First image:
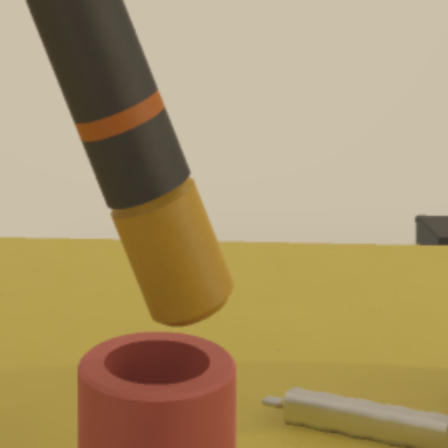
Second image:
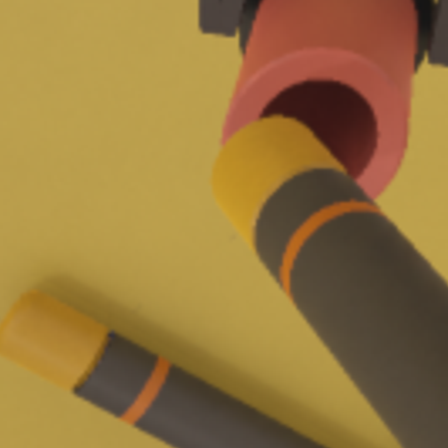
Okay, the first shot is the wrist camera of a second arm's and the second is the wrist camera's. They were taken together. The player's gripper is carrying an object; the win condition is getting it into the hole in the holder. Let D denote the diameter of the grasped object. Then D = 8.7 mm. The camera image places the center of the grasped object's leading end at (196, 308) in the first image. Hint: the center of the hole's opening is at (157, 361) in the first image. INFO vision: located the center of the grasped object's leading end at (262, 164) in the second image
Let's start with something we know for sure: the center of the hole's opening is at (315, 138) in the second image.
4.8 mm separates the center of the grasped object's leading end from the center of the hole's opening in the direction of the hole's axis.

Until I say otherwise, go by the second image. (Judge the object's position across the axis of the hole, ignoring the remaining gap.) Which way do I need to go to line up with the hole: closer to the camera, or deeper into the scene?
Closer to the camera.

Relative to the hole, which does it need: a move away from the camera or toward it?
toward

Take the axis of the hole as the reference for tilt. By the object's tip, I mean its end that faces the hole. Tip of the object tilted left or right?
Left

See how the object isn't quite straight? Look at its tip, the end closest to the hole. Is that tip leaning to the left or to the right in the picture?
Left

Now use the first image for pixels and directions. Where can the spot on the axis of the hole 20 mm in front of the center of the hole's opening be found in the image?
(157, 155)

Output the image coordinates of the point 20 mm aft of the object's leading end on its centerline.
(121, 119)

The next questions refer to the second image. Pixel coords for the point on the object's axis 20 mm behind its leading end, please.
(340, 259)

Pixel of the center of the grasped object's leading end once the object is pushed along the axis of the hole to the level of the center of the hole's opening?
(267, 144)

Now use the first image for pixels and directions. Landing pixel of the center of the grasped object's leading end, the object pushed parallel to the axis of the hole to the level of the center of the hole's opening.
(196, 356)
